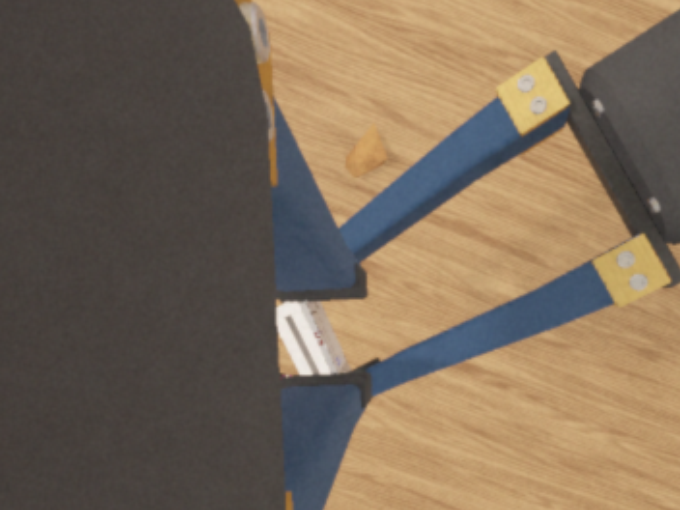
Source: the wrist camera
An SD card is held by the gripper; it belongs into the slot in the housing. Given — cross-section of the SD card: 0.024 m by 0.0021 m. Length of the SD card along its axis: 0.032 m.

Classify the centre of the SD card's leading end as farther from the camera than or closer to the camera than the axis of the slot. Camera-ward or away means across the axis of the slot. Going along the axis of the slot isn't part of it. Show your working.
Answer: Leading end at (330, 329), slot at (302, 345)
Gap along the axis ≈ 4.2 mm
Pushed straight in, it lands at (333, 329)
Its miss has a component of 33.6 px closer to the camera
Scale that way ≈ 2.57 px/mm
Offset = 33.6 / 2.57 = 13.1 mm
Answer: closer
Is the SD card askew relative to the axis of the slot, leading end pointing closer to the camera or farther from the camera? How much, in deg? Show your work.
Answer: Leading end at (330, 329)
30 mm back along its center line: (319, 338)
If it were straight, that would be at (302, 334)
The difference has a component of 15.9 px closer to the camera
At about 3.13 px/mm, that's 15.9 / 3.13 = 5.1 mm
Its tail end leans asin(5.1 / 30) = 10° that way, so its leading end points farther from the camera
Answer: 10° farther
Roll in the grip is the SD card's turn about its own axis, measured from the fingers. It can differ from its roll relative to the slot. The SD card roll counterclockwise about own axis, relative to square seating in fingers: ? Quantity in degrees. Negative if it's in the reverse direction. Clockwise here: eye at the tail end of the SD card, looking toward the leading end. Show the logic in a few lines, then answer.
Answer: Across its leading end, its midline runs from (316, 299) to (343, 360)
Square in the fingers, that would run from (328, 296) to (332, 362)
So it's rolled about 21° counterclockwise
Answer: 21
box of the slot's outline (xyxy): [284, 313, 320, 376]
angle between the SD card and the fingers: 7°
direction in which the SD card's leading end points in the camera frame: [0.02, -0.10, 0.99]
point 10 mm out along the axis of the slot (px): (292, 347)
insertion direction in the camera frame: [0.20, -0.06, 0.98]
